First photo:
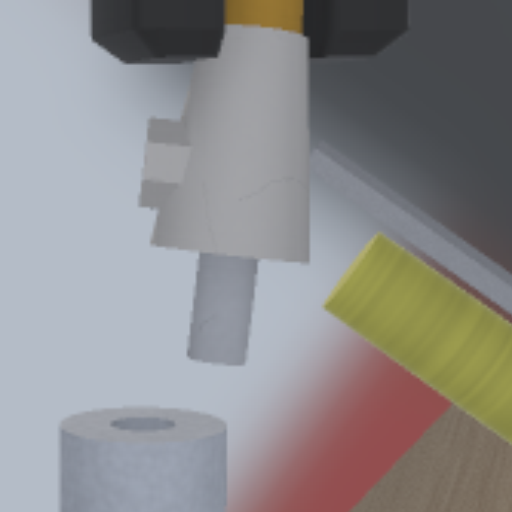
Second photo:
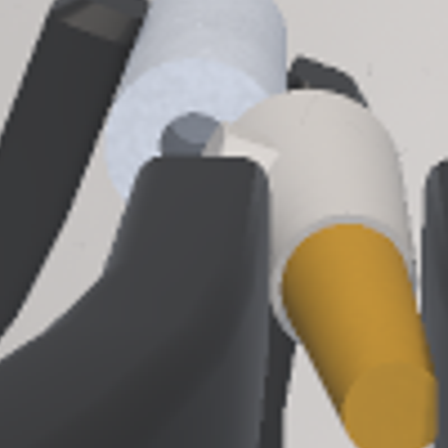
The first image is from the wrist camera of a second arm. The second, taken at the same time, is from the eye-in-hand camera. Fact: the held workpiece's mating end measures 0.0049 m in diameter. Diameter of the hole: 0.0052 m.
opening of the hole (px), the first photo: [143, 424]
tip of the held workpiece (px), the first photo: [216, 360]
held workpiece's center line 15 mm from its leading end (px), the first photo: [238, 180]
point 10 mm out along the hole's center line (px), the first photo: [143, 300]
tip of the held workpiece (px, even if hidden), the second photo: [289, 145]
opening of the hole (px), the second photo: [194, 146]
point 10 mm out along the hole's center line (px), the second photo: [186, 192]
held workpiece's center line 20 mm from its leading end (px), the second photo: [328, 243]
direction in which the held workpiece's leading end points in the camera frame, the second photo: [-0.12, -0.11, 0.99]
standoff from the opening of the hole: 0.45 cm
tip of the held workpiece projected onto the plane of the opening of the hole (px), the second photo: [289, 126]
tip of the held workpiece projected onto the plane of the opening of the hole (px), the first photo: [215, 414]
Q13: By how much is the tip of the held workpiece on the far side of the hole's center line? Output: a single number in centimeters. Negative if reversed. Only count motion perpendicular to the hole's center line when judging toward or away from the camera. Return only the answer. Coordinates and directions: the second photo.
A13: -0.22
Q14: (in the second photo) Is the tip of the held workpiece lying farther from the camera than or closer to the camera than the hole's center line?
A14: closer
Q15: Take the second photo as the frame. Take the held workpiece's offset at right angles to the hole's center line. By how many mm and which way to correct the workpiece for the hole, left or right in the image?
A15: 6.8 mm left
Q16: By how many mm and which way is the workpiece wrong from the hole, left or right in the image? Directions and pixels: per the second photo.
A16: 6.8 mm right
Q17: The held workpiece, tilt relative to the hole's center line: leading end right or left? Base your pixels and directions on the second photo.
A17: left
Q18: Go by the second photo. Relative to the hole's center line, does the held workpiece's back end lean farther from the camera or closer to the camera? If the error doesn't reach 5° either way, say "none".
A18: none
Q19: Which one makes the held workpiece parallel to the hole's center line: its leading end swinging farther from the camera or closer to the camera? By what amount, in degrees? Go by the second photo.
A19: 1° closer
